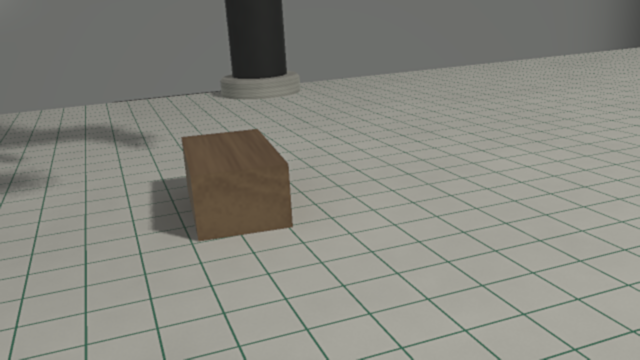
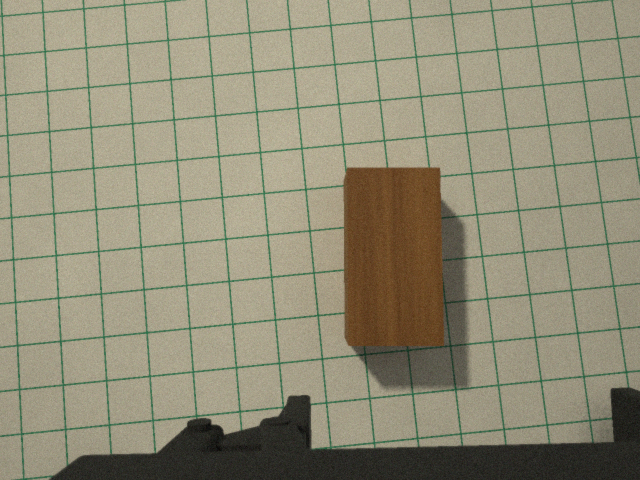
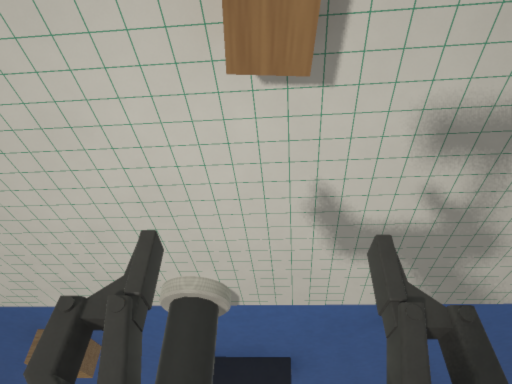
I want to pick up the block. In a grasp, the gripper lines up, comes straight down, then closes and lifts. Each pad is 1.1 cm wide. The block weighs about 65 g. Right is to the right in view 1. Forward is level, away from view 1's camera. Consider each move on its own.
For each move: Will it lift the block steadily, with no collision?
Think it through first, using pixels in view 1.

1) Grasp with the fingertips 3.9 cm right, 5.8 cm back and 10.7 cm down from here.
Open fingertips: [206, 182] and [355, 162]
Their height above the table: 2.1 cm
Way in: a finger hits the block at [200, 160].
Answer: No.

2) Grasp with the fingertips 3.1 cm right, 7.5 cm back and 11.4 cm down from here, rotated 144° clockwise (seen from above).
Open fingertips: [202, 223] and [313, 176]
Their height above the table: 1.4 cm
Way in: clear.
The fingers overlap it by 1.6 cm from their tips.
They meet a corner or a slope.
That's too steep for friction to hold.
Answer: No.
